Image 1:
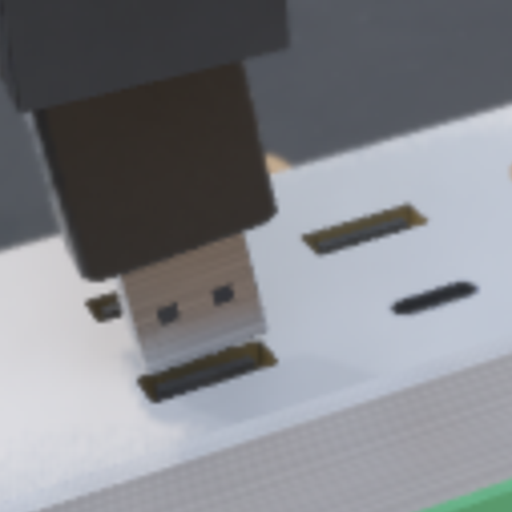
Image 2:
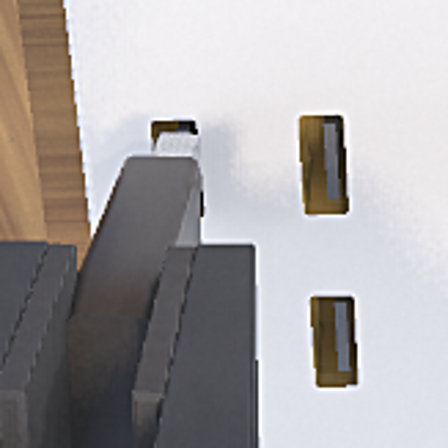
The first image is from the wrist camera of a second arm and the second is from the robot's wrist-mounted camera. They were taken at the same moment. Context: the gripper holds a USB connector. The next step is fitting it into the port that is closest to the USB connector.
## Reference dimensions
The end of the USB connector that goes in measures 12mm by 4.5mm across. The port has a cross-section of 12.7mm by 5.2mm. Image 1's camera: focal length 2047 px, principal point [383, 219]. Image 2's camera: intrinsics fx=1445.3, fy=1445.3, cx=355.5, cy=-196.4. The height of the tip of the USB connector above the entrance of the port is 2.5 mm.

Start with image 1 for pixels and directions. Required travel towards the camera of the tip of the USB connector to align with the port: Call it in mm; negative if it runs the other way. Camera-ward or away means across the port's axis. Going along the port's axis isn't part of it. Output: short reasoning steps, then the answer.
Image 1: tip at [202, 344], port at [207, 370]
Image 2: tip at [180, 183], port at [177, 170]
Let g be the gap along the axis, d the offset away from image 1's camera, and s the offset to the right in image 1
s ≈ -0.1 mm
In image 1 it looks 2.5 mm out along the axis: 0.85 g + 0.53 d = 2.5
In image 2 it looks 0.7 mm across the axis (right is positive): 1.0 d + 0.04 s = 0.7
Solving: g = 2.5 mm, d = 0.7 mm
So: 0.7
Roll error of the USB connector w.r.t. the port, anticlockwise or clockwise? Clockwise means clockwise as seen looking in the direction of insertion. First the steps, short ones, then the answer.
Across its tip, its midline runs from [141, 366] to [262, 322]
Matched to the port, that would run from [142, 368] to [261, 320]
So it's rolled about 3° clockwise
So: Clockwise
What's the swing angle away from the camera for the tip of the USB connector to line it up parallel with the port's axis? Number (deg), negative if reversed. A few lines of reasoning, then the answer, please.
If it were straight, the USB connector would be seen about 59° from end-on
It's seen about 57° from end-on
Its tail end leans 59 - 57 = 2° nearer to the camera, so its tip points further from the camera
So: -2
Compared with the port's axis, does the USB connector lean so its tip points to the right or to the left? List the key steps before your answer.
Tip at [202, 344]
20 mm back along its center line: [152, 158]
If it were straight, that would be at [171, 151]
The difference has a component of 19.3 px to the left
At about 11.45 px/mm, that's 19.3 / 11.45 = 1.7 mm
Its tail end leans asin(1.7 / 20) = 5° that way, so its tip points to the right
So: Right
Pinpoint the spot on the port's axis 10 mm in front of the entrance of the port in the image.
[192, 278]
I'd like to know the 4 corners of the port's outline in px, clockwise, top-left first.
[134, 378], [260, 338], [281, 363], [151, 404]
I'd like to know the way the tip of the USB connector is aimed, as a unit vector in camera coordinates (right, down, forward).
[0.17, 0.84, 0.51]
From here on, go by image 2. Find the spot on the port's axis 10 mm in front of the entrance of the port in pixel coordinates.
[165, 220]
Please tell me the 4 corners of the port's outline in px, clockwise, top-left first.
[150, 120], [196, 119], [205, 218], [159, 220]
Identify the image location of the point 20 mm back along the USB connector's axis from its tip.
[151, 277]
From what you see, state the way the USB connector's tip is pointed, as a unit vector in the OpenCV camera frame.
[0.03, -0.21, 0.98]
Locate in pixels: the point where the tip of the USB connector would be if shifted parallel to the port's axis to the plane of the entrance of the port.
[183, 170]
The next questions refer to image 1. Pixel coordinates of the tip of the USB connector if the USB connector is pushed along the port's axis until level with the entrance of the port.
[205, 367]
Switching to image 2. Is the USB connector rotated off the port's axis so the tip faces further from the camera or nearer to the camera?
Further
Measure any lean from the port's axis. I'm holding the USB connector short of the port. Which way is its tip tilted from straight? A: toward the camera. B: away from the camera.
B
